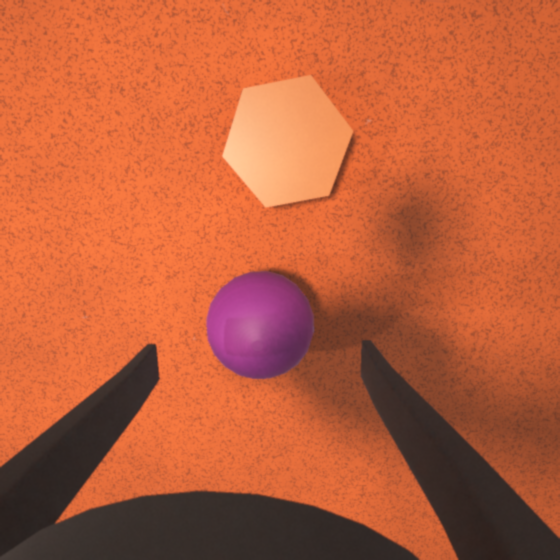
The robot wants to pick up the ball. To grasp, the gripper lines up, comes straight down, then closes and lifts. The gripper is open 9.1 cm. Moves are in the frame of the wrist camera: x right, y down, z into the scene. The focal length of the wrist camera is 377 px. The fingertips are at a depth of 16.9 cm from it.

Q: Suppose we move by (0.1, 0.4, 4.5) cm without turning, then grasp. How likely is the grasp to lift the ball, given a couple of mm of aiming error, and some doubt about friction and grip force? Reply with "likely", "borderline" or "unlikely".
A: likely
